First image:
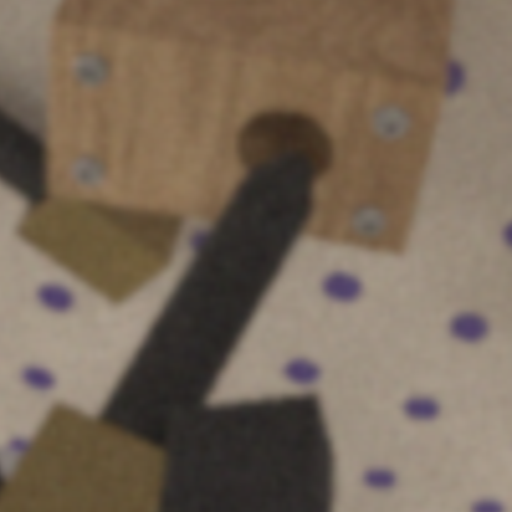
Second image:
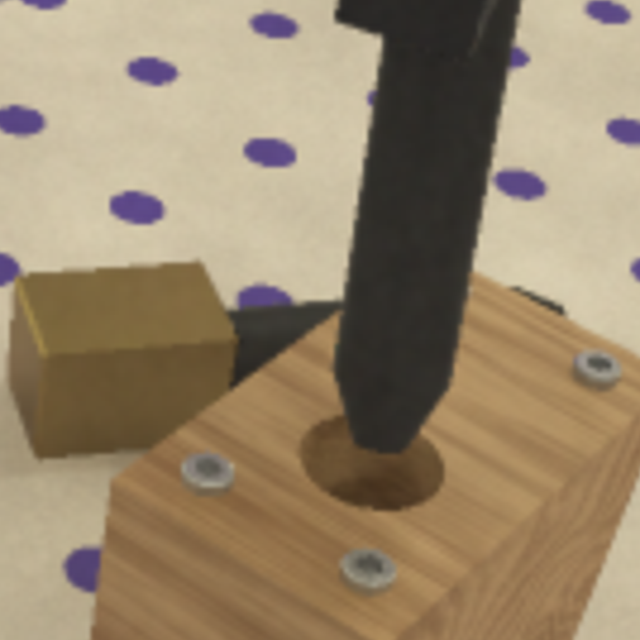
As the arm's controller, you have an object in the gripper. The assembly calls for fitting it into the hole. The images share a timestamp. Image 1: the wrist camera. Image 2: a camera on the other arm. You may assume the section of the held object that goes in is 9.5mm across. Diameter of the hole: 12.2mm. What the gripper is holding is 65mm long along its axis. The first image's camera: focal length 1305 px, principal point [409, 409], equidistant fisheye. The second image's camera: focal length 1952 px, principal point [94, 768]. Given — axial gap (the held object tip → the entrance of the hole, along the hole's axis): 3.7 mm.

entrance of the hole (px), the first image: [284, 149]
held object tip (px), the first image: [297, 163]
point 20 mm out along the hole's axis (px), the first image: [258, 259]
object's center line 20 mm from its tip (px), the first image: [221, 289]
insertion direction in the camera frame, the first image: [0.07, -0.75, 0.66]
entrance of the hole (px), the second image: [371, 461]
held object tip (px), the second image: [379, 443]
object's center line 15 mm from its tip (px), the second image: [411, 257]
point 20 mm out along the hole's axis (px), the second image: [425, 256]
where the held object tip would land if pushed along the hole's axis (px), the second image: [370, 479]
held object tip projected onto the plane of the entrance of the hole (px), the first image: [301, 144]

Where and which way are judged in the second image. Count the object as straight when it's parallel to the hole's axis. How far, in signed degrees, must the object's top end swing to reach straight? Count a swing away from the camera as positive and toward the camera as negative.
-20°

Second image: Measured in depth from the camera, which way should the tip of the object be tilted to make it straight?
Away from the camera

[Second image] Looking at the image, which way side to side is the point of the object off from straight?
Right

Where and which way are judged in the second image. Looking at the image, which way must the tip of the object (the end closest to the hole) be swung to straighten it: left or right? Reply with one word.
left

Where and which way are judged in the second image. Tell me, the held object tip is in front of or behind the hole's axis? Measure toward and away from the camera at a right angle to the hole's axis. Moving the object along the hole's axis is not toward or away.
in front
